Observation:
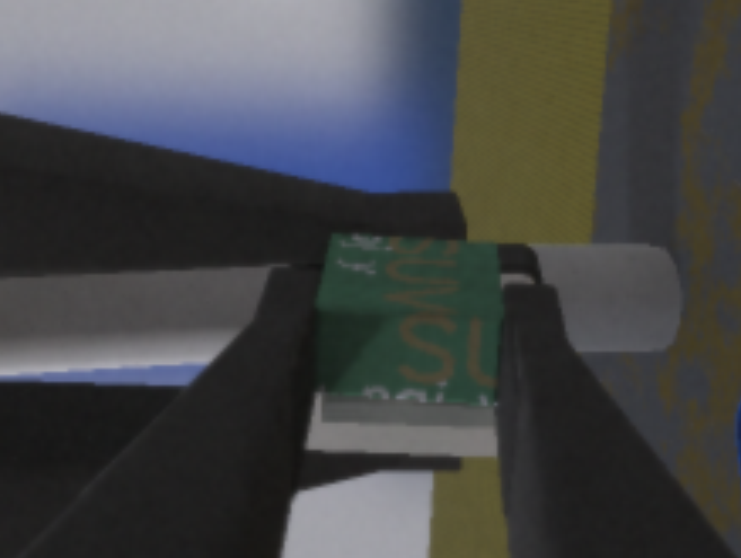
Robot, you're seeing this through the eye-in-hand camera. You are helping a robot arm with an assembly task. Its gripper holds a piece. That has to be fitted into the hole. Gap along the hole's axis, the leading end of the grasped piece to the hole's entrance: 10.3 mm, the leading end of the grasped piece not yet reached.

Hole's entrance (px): (411, 374)
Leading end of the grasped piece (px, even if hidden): (411, 276)
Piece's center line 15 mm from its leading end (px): (409, 317)
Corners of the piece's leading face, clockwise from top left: (336, 235), (491, 244), (486, 316), (334, 307)
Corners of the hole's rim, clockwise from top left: (319, 318), (505, 323), (502, 428), (321, 422)
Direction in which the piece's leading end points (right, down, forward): [0.10, -0.34, 0.93]
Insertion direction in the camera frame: [0.10, -0.28, 0.96]
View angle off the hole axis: 27°
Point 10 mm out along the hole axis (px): (409, 399)
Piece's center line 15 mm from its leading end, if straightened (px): (409, 311)
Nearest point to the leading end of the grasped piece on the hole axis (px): (409, 400)
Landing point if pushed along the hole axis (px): (413, 255)
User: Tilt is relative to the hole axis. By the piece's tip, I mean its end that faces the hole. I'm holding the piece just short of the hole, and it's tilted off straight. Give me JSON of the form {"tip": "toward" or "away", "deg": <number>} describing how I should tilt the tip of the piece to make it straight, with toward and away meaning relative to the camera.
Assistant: {"tip": "away", "deg": 4}
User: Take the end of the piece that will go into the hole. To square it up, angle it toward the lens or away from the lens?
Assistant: Away from the lens
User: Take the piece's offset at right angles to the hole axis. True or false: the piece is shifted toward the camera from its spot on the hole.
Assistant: True
